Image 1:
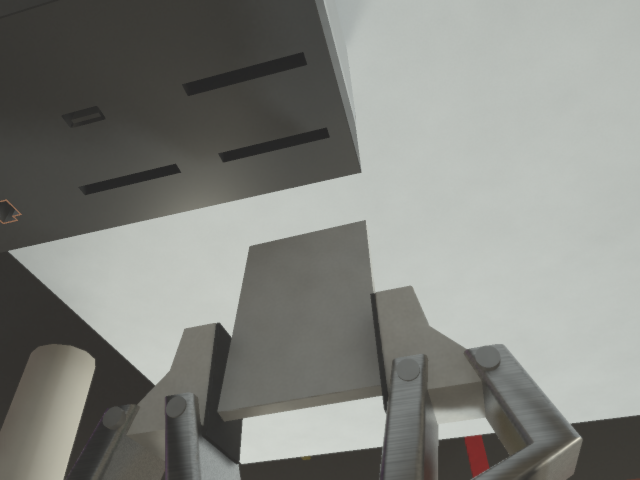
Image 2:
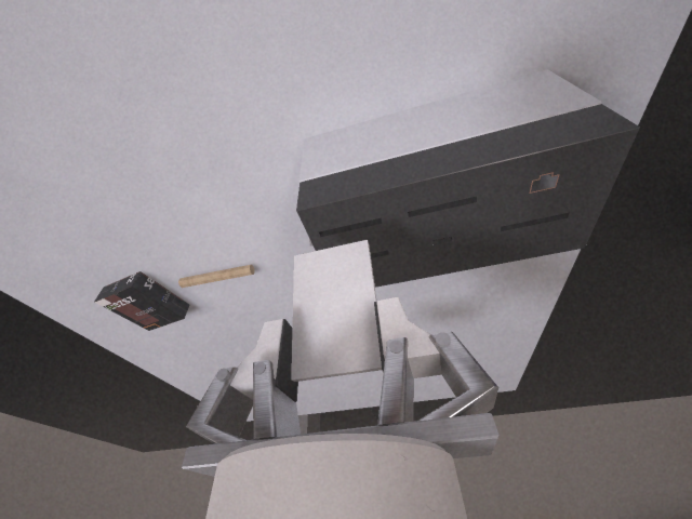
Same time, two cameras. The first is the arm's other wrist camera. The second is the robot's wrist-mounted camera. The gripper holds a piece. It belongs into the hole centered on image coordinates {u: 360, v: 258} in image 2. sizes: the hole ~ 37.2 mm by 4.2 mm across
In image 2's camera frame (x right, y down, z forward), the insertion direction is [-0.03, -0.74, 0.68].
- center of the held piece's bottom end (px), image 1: [308, 237]
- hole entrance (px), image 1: [243, 74]
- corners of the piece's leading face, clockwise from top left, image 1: [249, 245], [365, 219], [368, 229], [253, 254]
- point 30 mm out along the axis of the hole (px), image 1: [235, 137]
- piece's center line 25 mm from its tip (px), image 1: [305, 294]
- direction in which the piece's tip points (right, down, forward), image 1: [0.01, -0.60, 0.80]
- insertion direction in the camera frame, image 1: [-0.03, -0.74, 0.68]
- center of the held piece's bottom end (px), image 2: [331, 249]
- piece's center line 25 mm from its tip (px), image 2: [333, 296]
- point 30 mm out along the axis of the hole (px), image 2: [363, 295]
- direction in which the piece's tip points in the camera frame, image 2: [-0.07, -0.85, 0.53]
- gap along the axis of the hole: 30.3 mm
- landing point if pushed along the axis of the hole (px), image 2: [330, 211]
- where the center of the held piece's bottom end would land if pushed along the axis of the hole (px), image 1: [306, 172]
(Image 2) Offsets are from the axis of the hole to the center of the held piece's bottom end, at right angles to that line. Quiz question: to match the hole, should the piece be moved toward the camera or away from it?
Away from it
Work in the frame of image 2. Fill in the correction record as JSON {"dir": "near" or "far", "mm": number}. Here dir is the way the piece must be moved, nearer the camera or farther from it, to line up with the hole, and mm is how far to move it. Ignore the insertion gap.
{"dir": "far", "mm": 38.3}
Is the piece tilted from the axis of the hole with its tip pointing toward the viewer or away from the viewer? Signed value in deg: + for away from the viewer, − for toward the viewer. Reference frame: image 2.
-10
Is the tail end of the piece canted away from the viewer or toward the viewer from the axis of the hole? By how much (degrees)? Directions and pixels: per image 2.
10 deg away
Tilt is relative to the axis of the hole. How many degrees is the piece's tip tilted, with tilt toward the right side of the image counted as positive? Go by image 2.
-2°
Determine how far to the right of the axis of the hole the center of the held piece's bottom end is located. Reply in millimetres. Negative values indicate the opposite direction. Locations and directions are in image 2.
-15.8
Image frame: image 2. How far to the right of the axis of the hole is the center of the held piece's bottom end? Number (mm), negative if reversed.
-15.8
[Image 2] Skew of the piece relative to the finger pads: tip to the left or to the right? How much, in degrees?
1 deg right
